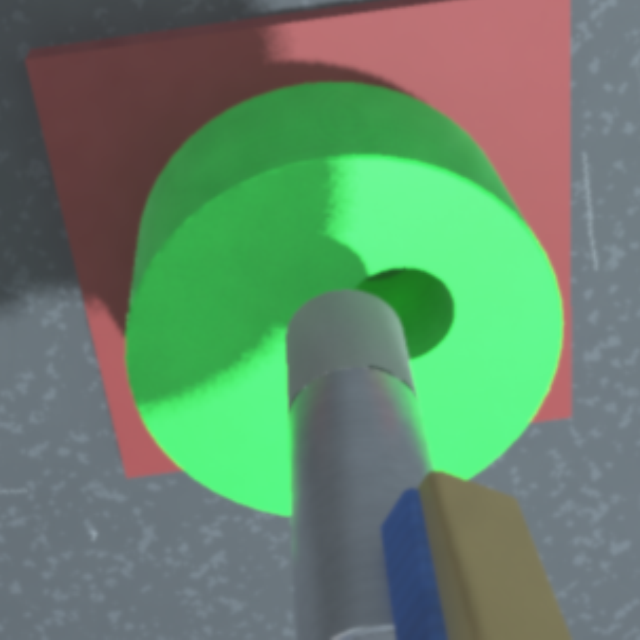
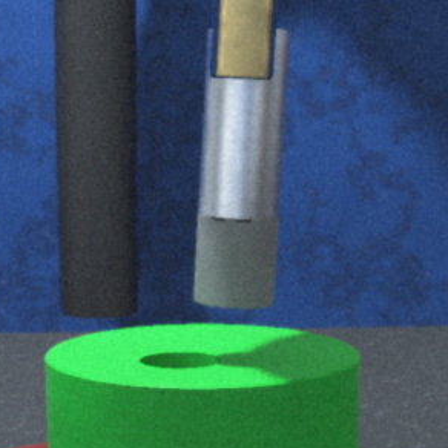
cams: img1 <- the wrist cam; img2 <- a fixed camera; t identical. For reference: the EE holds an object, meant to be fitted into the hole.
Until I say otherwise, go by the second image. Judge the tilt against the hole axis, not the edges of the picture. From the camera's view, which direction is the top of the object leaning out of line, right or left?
Right
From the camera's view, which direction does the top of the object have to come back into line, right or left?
Left
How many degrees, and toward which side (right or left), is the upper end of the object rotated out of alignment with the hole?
3° to the right
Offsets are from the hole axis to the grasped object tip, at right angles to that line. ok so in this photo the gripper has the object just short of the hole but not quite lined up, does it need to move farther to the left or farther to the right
farther to the left
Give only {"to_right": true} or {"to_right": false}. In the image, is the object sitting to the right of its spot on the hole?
{"to_right": true}
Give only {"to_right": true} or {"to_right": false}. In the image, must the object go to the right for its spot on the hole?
{"to_right": false}
